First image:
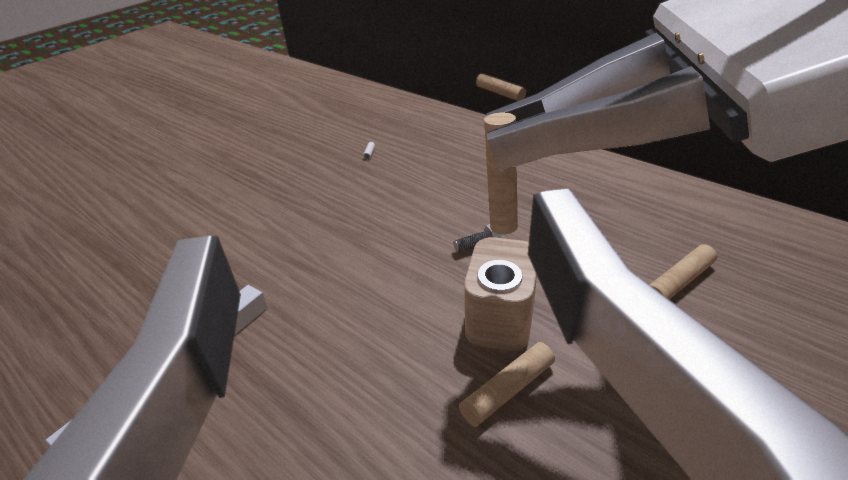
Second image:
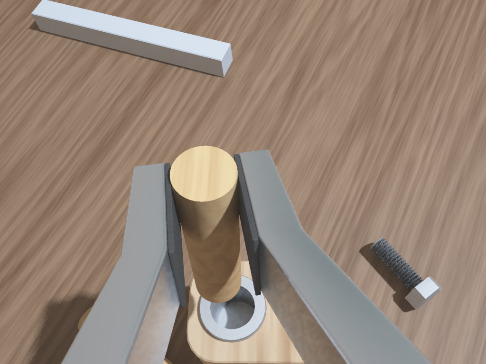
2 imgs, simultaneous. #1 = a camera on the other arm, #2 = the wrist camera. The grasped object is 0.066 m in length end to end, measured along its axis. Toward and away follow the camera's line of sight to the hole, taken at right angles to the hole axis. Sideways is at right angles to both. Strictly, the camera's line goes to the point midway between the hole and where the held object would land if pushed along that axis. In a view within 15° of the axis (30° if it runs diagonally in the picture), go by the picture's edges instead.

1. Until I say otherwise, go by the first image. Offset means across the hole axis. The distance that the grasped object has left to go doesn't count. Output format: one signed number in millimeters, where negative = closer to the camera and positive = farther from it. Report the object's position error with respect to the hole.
-1.3
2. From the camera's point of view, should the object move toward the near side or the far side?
Toward the far side.
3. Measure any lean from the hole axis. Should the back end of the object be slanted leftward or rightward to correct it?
It should be slanted rightward.
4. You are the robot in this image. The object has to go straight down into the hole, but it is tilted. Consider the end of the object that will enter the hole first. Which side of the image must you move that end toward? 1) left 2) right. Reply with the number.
1
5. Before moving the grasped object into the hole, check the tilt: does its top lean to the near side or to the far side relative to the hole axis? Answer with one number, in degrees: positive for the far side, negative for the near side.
4
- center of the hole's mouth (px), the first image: (499, 274)
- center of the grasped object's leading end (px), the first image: (504, 226)
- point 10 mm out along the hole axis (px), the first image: (500, 262)
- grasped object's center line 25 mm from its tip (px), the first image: (502, 189)
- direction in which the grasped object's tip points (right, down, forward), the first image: [0.12, 0.82, 0.56]
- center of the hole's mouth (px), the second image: (232, 306)
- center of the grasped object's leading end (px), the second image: (218, 280)
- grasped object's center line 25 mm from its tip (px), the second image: (214, 249)
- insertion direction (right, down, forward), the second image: [0.08, 0.49, 0.87]
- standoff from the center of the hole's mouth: 0.0388 m
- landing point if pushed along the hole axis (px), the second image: (229, 309)
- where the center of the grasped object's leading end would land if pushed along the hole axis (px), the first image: (501, 275)
